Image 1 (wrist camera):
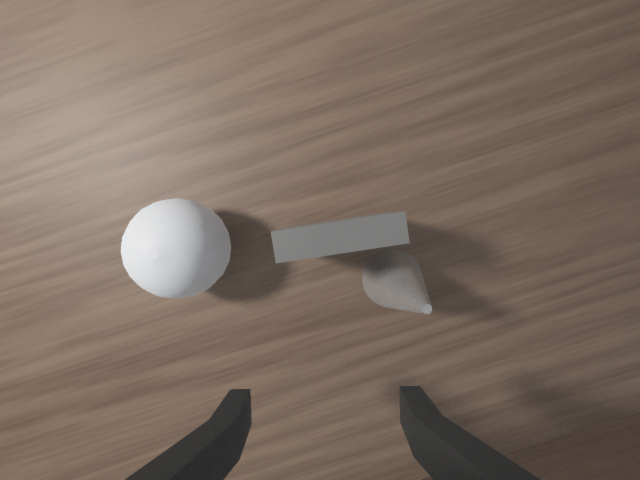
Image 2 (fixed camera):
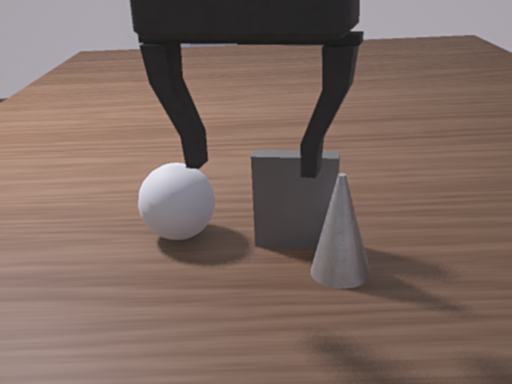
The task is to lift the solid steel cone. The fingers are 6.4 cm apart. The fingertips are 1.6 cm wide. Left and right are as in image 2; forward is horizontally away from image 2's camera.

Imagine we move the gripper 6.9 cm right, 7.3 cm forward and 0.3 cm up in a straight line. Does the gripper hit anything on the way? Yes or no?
No
